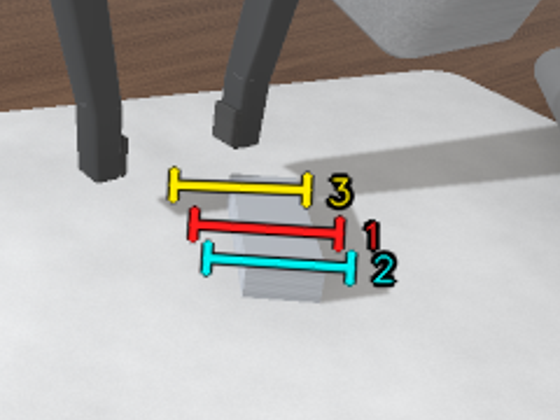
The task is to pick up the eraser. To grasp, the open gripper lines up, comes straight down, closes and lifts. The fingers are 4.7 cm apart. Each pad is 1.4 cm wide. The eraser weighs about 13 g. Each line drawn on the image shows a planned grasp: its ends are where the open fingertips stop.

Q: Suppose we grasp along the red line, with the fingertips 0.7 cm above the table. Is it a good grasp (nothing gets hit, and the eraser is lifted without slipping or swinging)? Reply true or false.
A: true
